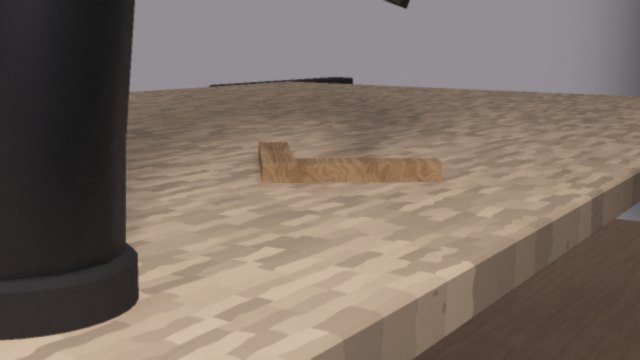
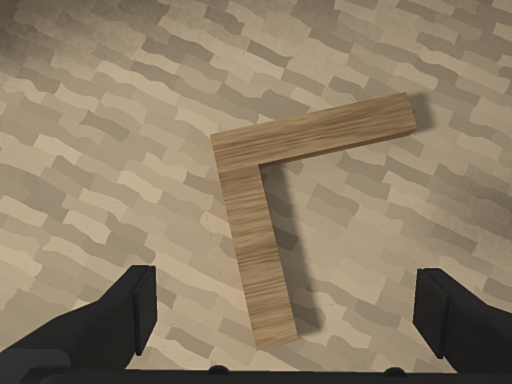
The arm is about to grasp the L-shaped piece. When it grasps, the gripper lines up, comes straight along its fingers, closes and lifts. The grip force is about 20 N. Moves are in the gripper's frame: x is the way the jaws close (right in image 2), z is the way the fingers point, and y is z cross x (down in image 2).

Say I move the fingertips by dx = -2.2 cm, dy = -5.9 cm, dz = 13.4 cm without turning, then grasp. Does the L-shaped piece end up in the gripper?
No.

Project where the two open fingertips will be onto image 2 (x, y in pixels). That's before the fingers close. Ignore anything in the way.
[166, 109] and [307, 111]

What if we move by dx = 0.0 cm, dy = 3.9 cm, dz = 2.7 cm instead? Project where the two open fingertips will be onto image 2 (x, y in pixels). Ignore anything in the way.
[174, 353] and [383, 356]

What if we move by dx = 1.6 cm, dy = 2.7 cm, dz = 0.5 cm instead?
[206, 358] and [447, 361]
